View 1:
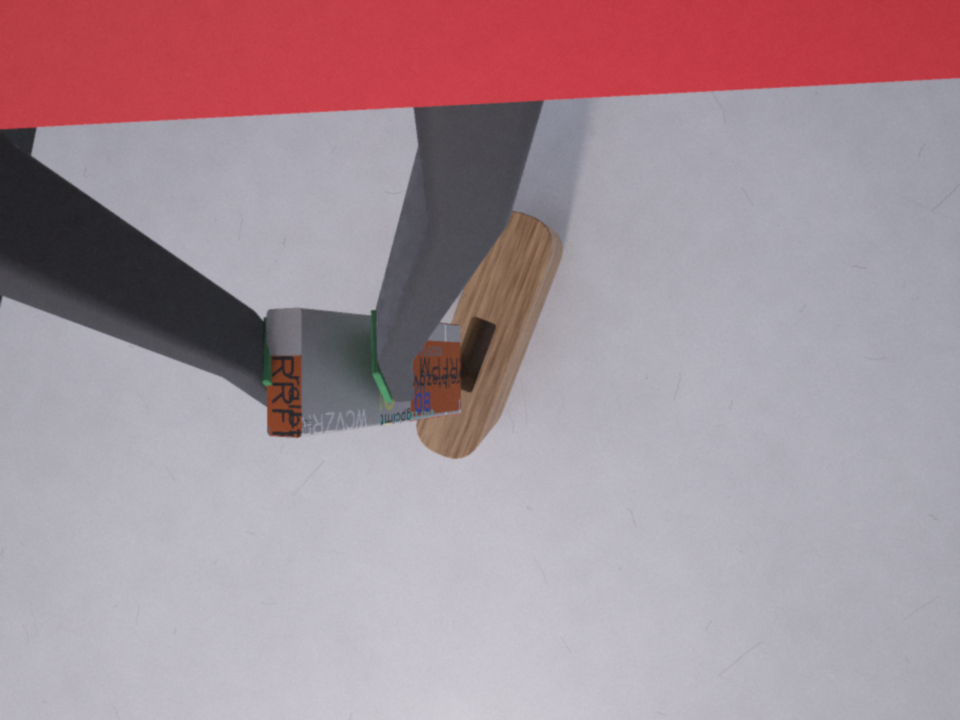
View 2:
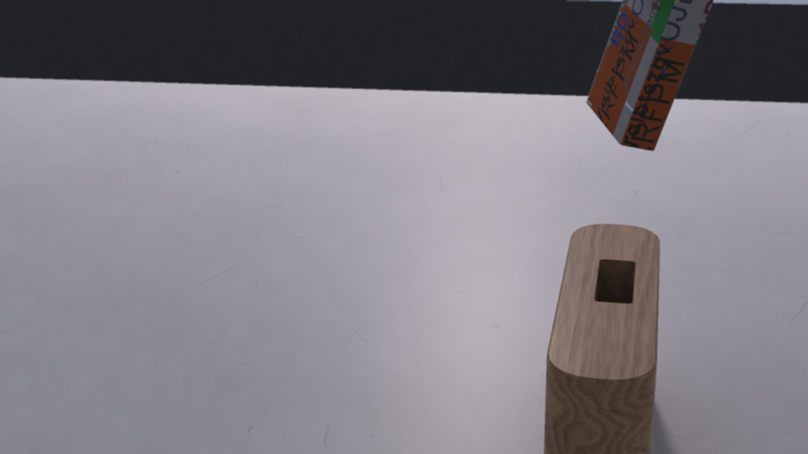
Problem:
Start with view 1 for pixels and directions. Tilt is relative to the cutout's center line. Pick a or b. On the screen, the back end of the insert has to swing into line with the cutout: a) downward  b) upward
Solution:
a
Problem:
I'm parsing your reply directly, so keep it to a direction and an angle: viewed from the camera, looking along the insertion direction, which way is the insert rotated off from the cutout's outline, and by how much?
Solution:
counterclockwise 23.2°
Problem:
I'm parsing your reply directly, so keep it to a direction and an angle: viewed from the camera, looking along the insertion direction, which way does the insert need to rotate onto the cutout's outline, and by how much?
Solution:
clockwise 23.2°
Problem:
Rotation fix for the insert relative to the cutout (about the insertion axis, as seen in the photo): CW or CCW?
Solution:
CW
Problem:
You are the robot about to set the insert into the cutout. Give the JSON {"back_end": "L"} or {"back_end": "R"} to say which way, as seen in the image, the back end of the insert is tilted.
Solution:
{"back_end": "L"}
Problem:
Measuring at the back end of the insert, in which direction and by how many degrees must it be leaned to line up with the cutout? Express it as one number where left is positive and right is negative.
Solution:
-15.5°
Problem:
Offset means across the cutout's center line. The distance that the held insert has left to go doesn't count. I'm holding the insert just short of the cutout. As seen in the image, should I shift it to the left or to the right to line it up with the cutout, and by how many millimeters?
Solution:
To the left, 1 mm
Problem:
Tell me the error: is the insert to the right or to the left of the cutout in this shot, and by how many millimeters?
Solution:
To the right, 1 millimeter
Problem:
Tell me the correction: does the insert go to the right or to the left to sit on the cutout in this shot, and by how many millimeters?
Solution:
To the left, 1 millimeter
